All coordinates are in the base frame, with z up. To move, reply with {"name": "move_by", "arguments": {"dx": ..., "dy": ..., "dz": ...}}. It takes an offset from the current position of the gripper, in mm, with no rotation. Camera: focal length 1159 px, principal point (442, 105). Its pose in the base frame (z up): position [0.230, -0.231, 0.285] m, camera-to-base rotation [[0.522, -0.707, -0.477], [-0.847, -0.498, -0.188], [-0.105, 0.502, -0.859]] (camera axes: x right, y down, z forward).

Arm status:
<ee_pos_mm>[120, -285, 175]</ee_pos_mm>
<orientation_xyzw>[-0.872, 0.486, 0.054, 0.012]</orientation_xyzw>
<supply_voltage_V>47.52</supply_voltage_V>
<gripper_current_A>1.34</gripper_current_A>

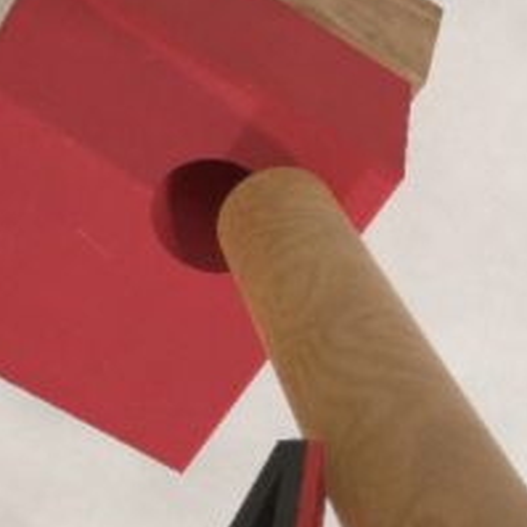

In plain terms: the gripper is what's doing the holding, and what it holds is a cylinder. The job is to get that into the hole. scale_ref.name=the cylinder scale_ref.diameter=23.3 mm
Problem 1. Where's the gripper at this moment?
[120, -285, 175]
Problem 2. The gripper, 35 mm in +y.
{"name": "move_by", "arguments": {"dx": 0, "dy": 35, "dz": 0}}
